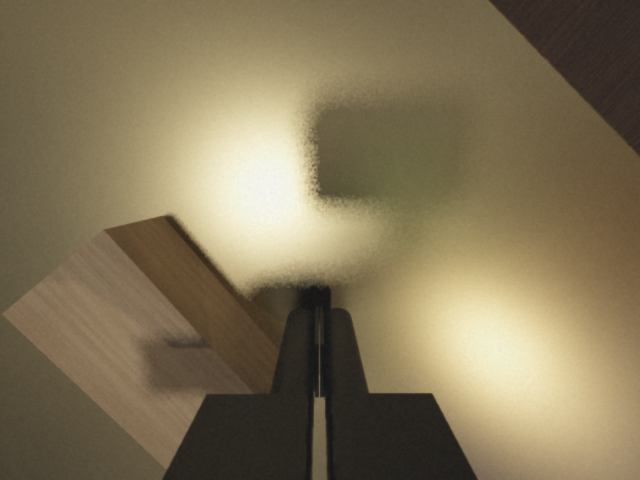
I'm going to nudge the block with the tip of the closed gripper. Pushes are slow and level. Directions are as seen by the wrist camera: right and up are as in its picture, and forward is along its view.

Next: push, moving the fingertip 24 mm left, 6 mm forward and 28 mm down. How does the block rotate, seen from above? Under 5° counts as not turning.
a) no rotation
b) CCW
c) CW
c

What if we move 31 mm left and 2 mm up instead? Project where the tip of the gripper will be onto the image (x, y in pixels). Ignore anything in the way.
[240, 322]

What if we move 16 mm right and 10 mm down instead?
[359, 352]
